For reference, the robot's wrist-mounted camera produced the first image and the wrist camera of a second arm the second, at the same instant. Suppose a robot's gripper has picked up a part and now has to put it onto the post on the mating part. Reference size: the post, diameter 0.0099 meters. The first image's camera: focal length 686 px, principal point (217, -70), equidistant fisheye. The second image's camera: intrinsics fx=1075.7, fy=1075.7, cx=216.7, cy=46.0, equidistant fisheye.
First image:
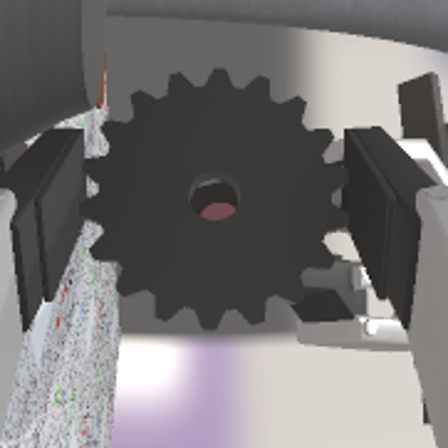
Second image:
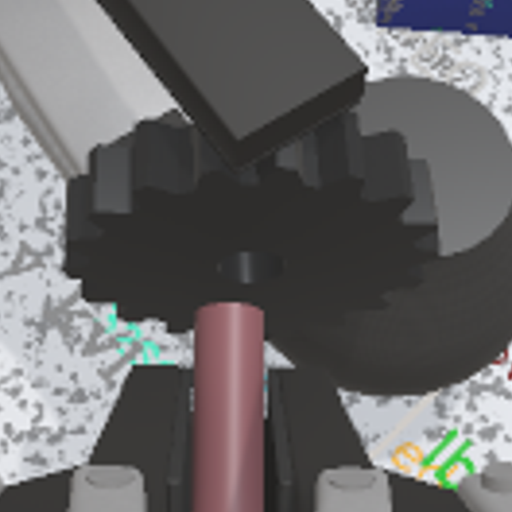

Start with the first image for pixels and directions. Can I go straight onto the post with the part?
No. Swing the part's tail end 5° right and 2° up in the image, pivoting on its leading end. Shift the part 2.1 mm right and 3.3 mm down in the image. Then guide it straight on.
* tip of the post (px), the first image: (220, 222)
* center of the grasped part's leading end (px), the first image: (214, 202)
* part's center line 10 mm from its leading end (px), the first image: (214, 195)
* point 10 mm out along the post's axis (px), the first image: (225, 216)
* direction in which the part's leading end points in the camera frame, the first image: [-0.01, 0.51, 0.86]
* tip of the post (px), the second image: (229, 314)
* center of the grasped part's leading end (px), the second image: (252, 267)
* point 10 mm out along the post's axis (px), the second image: (230, 250)
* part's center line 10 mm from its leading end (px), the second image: (249, 209)
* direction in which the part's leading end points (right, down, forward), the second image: [0.03, 0.79, -0.62]
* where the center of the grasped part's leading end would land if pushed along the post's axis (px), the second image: (252, 319)
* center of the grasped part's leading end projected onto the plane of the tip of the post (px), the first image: (211, 208)
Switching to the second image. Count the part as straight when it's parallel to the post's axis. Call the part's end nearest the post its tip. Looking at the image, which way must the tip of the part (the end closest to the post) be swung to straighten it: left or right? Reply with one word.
left
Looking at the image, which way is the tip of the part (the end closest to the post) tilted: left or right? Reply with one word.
right
